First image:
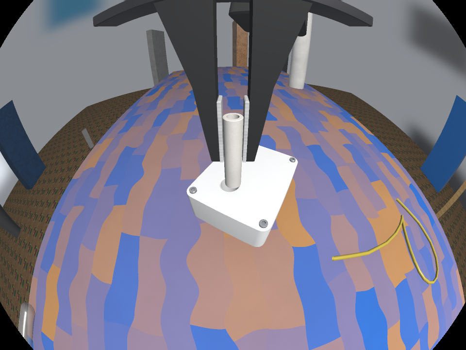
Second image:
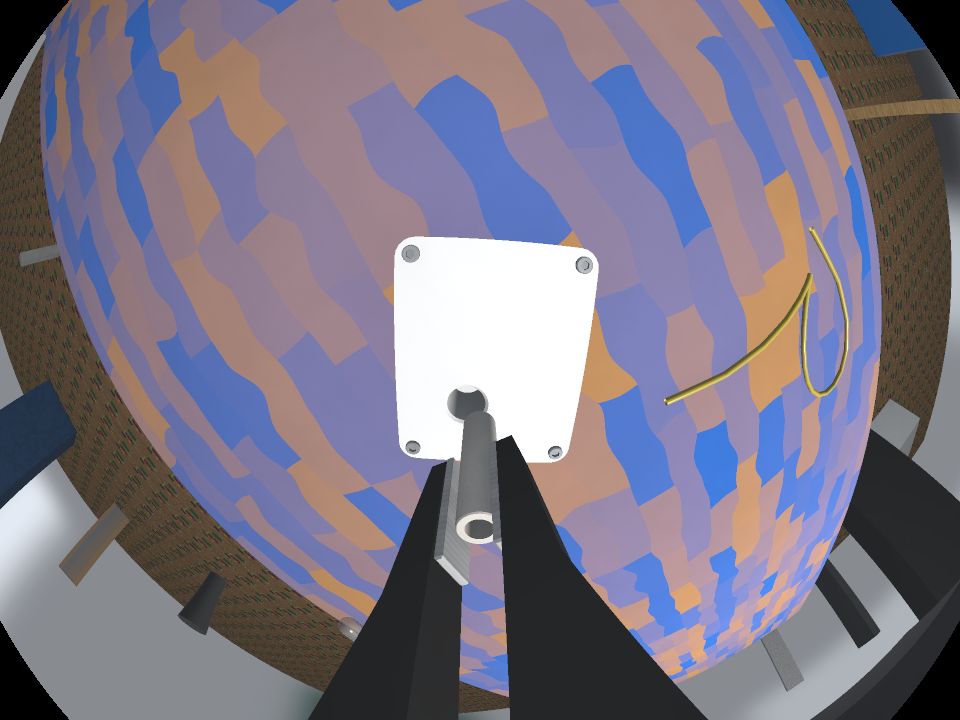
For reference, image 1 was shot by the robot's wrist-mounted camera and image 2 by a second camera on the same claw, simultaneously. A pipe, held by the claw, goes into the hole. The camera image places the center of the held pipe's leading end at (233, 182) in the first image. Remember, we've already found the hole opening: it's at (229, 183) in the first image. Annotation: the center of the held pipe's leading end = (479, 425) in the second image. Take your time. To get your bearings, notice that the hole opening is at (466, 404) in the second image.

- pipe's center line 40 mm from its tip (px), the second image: (479, 503)
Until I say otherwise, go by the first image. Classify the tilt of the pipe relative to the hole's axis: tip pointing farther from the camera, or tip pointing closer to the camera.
closer
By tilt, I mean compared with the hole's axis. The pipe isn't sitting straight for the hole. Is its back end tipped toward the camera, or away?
Away
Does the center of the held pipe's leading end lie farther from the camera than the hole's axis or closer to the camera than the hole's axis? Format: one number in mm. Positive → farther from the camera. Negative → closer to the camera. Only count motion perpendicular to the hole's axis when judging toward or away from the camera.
-6
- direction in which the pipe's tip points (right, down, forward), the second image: [0.00, -0.32, 0.95]
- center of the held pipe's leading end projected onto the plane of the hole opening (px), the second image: (479, 414)
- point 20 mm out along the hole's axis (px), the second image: (464, 434)
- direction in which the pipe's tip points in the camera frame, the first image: [0.00, 0.73, 0.69]
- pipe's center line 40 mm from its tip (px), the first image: (233, 131)
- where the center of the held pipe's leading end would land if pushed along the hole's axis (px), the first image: (233, 189)
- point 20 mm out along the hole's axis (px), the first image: (229, 163)
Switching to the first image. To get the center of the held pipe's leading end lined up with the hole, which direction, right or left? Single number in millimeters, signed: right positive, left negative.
-2
